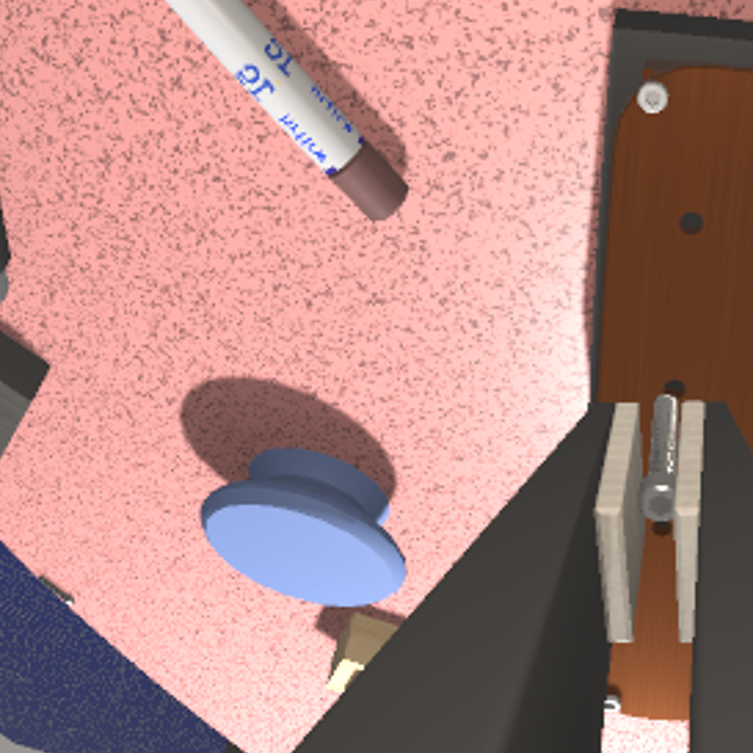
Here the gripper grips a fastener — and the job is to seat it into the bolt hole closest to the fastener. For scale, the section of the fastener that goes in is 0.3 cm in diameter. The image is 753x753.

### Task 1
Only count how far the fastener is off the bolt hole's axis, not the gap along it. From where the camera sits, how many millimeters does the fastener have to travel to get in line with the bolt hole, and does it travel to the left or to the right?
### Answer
2.2 mm, to the right
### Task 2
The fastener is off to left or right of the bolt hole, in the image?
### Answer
Left
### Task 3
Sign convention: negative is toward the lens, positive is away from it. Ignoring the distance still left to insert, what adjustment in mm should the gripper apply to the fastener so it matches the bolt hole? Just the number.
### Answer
-7.4
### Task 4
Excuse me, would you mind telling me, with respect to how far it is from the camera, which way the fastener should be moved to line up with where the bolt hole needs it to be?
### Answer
Nearer the camera
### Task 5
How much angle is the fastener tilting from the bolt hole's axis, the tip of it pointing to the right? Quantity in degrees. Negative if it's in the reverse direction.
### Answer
0
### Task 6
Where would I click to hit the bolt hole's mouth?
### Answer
(691, 223)
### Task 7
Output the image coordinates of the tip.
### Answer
(666, 403)
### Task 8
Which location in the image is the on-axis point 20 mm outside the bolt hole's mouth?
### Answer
(689, 272)
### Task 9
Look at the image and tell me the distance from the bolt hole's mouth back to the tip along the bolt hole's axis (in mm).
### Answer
43.5 mm
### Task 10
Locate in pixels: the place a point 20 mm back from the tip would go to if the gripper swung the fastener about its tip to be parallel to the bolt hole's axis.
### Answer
(660, 502)
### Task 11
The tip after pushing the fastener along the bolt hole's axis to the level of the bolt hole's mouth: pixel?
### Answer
(675, 266)
